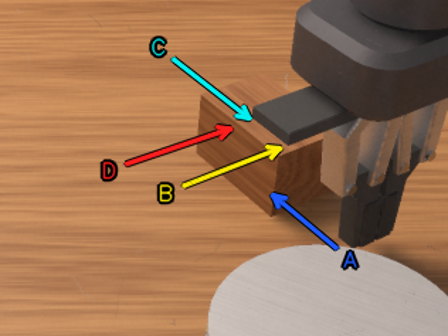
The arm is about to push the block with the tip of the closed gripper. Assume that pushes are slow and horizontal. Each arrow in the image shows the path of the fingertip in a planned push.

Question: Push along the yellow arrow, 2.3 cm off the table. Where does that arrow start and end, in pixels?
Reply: From [184, 185] to [279, 148]

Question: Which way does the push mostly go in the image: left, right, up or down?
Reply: right

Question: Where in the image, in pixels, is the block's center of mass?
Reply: [266, 142]

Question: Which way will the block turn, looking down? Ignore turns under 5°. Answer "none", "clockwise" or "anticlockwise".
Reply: anticlockwise
